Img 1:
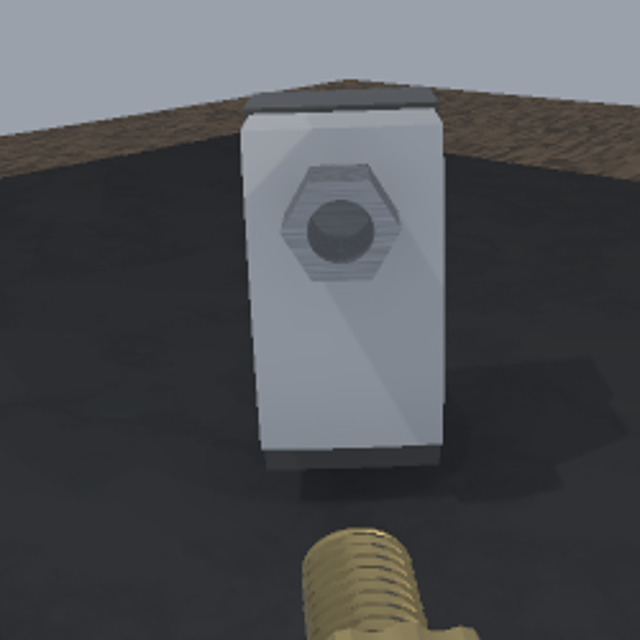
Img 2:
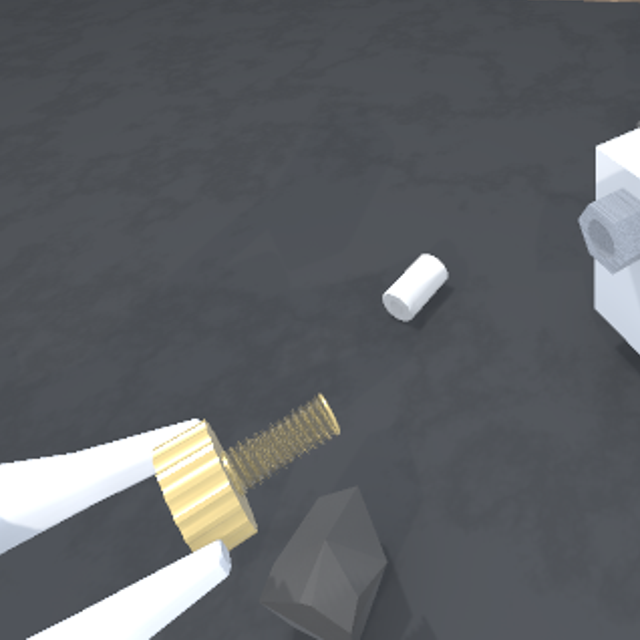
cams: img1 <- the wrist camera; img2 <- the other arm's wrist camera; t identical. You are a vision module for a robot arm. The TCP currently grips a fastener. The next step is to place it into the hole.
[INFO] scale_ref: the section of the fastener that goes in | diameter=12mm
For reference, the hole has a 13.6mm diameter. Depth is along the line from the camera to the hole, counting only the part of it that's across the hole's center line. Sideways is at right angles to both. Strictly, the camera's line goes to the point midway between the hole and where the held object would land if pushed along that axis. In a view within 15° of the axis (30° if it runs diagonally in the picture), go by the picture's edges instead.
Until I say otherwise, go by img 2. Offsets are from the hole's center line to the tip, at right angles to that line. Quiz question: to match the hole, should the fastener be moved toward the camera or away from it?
Toward it

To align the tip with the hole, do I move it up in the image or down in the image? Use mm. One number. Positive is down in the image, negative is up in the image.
-7.7

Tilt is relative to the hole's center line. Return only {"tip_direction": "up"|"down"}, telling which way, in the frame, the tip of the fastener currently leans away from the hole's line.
{"tip_direction": "up"}

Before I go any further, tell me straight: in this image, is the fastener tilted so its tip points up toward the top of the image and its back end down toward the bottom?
Yes

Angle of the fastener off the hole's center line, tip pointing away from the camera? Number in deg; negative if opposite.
3

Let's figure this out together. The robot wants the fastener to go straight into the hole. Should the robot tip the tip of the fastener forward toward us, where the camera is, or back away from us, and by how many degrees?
Forward toward us, 3 degrees.
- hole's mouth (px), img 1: [340, 232]
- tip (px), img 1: [355, 566]
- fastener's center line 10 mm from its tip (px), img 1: [365, 626]
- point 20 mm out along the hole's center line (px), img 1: [340, 266]
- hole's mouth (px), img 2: [601, 239]
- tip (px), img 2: [330, 412]
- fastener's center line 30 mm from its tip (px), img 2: [207, 488]
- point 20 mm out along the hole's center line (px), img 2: [548, 266]
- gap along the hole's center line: 89.5 mm
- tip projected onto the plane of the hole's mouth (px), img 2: [603, 265]
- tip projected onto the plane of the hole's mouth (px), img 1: [349, 280]

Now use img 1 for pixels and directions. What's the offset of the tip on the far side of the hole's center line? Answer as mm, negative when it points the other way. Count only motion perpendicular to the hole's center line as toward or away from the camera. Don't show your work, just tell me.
10.4
